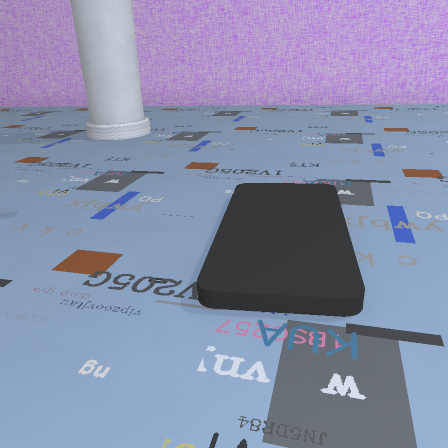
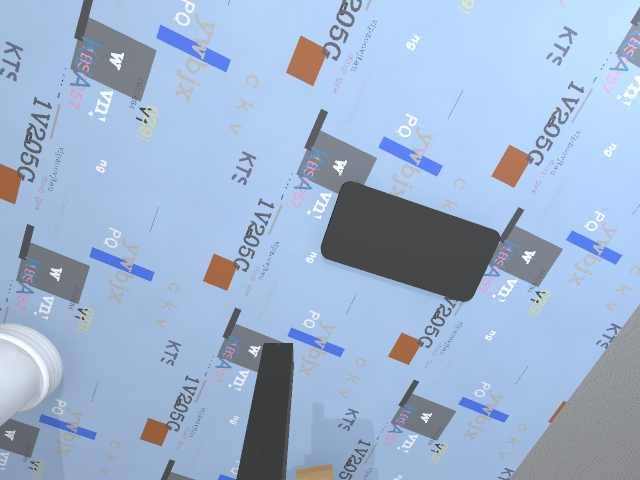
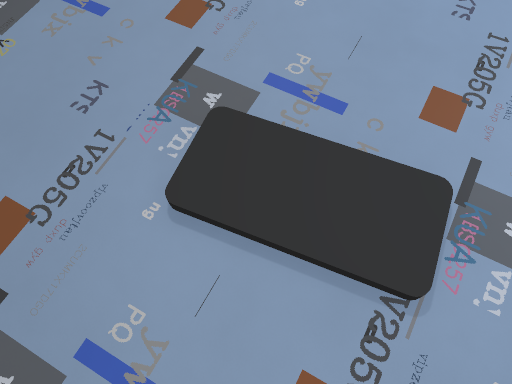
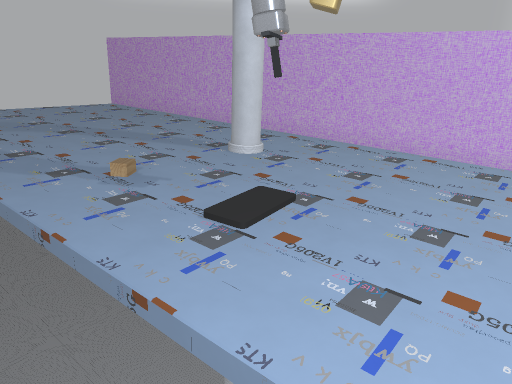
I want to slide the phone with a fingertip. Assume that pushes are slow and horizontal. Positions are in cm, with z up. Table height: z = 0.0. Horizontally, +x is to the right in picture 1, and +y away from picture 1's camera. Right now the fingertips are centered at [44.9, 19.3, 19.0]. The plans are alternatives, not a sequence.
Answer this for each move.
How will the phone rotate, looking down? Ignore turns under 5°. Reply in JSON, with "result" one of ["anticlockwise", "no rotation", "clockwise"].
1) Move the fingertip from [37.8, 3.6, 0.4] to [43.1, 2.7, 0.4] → {"result": "anticlockwise"}
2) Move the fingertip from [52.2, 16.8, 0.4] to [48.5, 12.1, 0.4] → {"result": "anticlockwise"}
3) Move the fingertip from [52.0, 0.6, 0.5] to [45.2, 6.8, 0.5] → {"result": "clockwise"}
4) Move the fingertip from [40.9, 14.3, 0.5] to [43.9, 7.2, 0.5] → {"result": "anticlockwise"}
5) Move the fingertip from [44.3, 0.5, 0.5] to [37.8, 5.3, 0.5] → {"result": "clockwise"}
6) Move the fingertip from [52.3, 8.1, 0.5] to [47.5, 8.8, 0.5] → {"result": "no rotation"}
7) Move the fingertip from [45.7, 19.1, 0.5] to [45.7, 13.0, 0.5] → {"result": "no rotation"}
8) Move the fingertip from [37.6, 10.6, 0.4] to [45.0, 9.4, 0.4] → {"result": "no rotation"}
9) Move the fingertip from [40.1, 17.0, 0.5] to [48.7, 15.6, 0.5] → {"result": "clockwise"}
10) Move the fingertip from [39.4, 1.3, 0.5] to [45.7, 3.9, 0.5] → {"result": "anticlockwise"}
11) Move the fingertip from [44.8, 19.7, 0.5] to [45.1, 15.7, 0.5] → {"result": "no rotation"}
